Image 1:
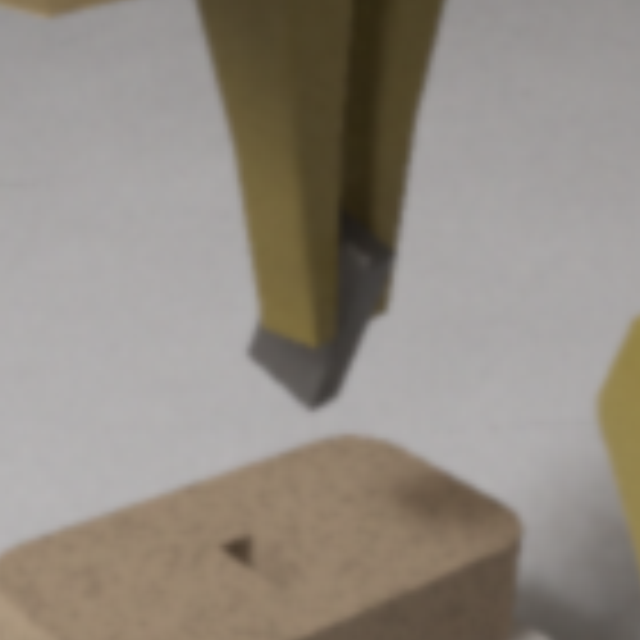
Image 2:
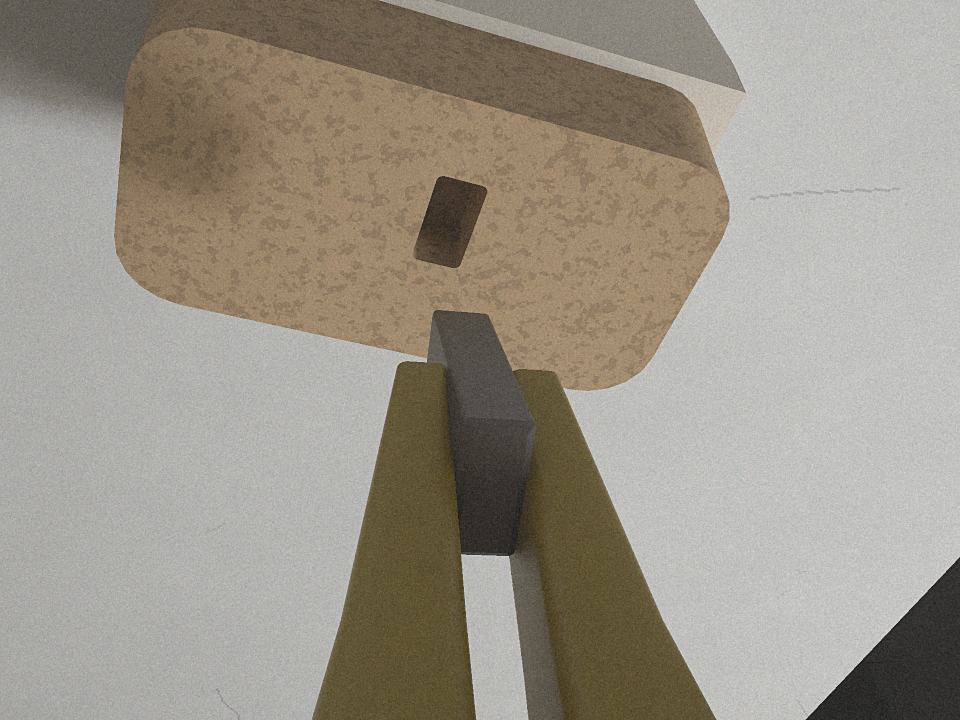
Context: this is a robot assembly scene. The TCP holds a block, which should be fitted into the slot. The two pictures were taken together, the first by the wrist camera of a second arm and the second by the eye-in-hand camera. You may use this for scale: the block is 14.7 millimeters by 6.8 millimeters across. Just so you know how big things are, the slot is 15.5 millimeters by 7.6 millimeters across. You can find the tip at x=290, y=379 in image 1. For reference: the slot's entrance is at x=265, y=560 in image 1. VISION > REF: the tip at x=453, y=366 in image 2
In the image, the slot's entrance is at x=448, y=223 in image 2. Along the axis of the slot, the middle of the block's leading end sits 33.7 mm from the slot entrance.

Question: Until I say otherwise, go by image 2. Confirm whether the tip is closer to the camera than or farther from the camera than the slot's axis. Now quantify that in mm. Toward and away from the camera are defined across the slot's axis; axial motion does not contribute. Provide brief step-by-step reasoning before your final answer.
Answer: Image 2: tip at x=453, y=366, slot at x=448, y=223
Image 1: tip at x=290, y=379, slot at x=265, y=560
Let g be the gap along the axis, d the offset away from image 2's camera, and s the offset to the right in image 2
s ≈ 0.8 mm
In image 2 it looks 17.0 mm out along the axis: 0.58 g + 0.82 d = 17.0
In image 1 it looks 27.7 mm out along the axis: 0.86 g + 0.28 d - 0.44 s = 27.7
Solving: g = 33.6 mm, d = -3.0 mm
So: 3.0 mm closer
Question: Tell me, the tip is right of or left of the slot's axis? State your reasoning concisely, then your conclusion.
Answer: Tip at x=453, y=366, slot at x=448, y=223
Gap along the axis ≈ 33.7 mm
Pushed straight in, it lands at x=454, y=207
Its miss has a component of 5.5 px right
Scale that way ≈ 6.81 px/mm
Offset = 5.5 / 6.81 = 0.8 mm
So: right
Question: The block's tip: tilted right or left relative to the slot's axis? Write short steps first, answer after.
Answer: Tip at x=453, y=366
30 mm back along its center line: x=491, y=492
If it were straight, that would be at x=451, y=574
The difference has a component of 37.0 px right
At about 10.39 px/mm, that's 37.0 / 10.39 = 3.6 mm
Its rear end leans asin(3.6 / 30) = 7° that way, so its tip points left
So: left
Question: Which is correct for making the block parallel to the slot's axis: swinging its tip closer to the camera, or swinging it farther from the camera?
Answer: closer
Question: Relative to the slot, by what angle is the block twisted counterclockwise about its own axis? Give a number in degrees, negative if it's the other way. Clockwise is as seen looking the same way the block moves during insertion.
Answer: 8
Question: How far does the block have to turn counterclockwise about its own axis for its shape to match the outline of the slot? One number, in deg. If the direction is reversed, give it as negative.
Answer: -8
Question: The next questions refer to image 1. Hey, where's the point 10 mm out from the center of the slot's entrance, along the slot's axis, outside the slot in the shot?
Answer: x=269, y=506
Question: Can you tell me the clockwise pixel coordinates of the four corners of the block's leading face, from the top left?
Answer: x=249, y=358, x=272, y=347, x=332, y=399, x=309, y=412
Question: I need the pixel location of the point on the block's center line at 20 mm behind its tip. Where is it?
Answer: x=328, y=281
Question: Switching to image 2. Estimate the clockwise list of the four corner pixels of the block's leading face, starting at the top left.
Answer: x=437, y=313, x=482, y=316, x=468, y=416, x=425, y=413
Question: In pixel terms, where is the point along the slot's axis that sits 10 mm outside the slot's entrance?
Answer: x=448, y=265
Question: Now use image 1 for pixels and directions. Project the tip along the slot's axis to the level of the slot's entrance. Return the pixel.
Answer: x=277, y=568
